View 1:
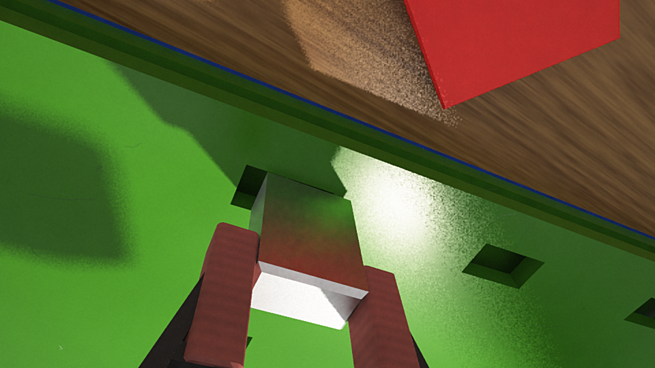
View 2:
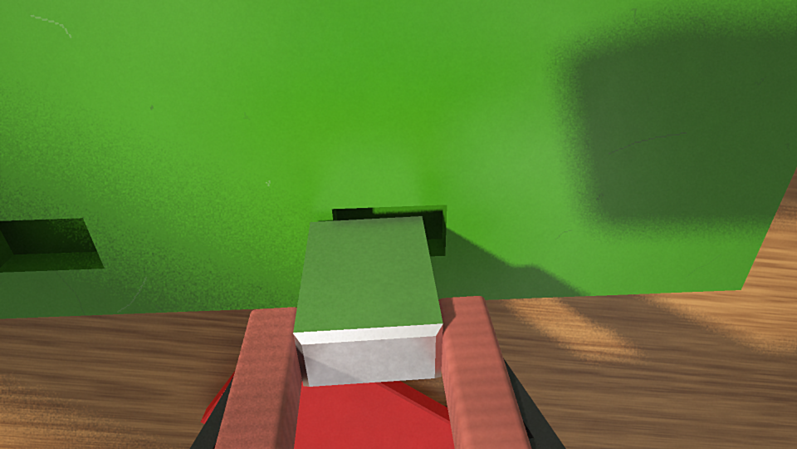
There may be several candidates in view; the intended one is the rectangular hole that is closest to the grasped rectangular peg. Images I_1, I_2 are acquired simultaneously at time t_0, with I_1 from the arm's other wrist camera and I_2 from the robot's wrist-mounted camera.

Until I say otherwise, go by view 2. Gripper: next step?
Shift the grasped rectangular peg 5 mm right and 1 mm toward the camera. Then push it straight in.
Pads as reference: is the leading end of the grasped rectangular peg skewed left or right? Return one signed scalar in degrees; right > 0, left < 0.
0
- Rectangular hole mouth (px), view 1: (282, 198)
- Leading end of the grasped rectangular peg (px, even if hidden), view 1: (301, 201)
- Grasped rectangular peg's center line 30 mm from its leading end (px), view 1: (303, 293)
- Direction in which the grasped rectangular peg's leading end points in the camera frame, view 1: [-0.06, -0.54, 0.84]
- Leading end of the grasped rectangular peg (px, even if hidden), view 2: (367, 240)
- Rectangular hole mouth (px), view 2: (390, 233)
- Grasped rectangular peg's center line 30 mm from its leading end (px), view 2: (370, 350)
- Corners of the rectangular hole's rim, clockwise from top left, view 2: (331, 208), (447, 204), (445, 255), (337, 259)
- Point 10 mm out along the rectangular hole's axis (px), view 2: (391, 262)
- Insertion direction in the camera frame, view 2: [-0.03, -0.54, 0.84]
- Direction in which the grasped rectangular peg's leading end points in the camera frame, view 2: [-0.06, -0.54, 0.84]
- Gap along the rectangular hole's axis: 0 mm
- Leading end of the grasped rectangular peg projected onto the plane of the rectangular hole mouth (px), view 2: (367, 238)
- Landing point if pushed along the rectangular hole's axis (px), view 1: (301, 200)
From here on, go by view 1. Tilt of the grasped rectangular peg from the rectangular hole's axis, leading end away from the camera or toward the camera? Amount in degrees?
Away, 1°
